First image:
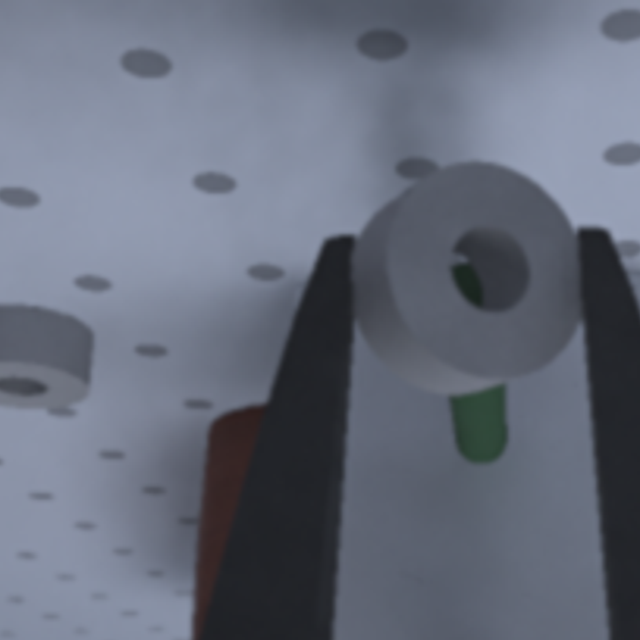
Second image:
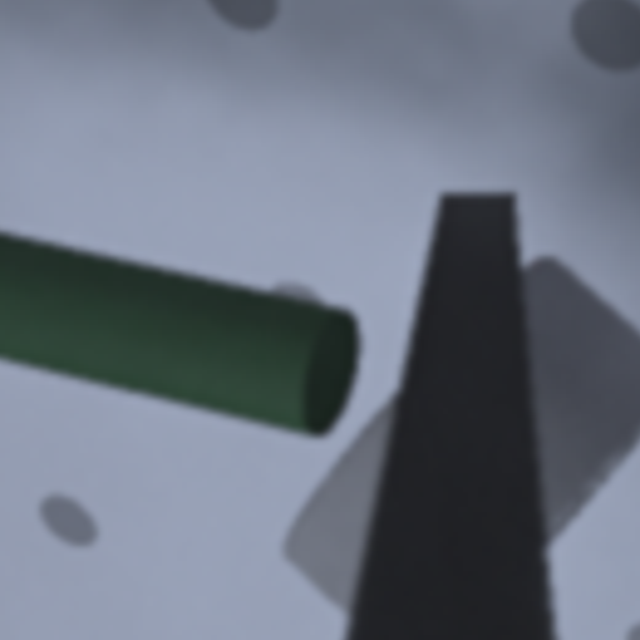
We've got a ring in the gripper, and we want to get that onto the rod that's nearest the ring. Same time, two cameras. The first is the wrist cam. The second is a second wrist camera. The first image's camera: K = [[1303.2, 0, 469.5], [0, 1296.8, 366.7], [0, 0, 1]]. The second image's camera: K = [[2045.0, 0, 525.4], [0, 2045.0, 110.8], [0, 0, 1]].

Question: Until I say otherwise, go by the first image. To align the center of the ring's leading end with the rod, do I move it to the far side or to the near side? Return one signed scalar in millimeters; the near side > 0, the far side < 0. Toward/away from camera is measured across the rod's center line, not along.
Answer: -3.3

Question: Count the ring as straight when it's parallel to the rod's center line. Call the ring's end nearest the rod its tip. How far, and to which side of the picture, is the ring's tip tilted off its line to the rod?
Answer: 27° to the left

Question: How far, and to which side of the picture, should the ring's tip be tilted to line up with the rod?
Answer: 27° to the right

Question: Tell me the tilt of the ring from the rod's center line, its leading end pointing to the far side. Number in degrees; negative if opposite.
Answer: 15

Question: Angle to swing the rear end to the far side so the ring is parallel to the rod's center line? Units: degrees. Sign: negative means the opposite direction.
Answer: 15

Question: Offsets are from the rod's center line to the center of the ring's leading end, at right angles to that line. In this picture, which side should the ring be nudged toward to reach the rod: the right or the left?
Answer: It should be nudged toward the right.

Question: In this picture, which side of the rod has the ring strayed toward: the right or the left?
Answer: It has strayed toward the left.
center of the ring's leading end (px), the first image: (445, 291)
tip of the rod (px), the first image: (468, 292)
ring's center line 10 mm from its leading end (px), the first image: (484, 272)
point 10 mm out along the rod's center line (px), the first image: (465, 256)
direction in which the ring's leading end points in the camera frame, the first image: [-0.45, 0.16, 0.88]
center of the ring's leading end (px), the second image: (419, 403)
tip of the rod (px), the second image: (332, 373)
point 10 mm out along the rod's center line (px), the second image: (473, 406)
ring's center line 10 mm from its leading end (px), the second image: (539, 512)
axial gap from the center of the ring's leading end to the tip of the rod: 8.0 mm
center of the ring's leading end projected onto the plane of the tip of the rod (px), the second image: (305, 376)
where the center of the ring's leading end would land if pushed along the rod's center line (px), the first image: (449, 318)

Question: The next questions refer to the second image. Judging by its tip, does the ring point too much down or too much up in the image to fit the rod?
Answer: up

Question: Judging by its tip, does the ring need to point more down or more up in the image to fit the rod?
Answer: down
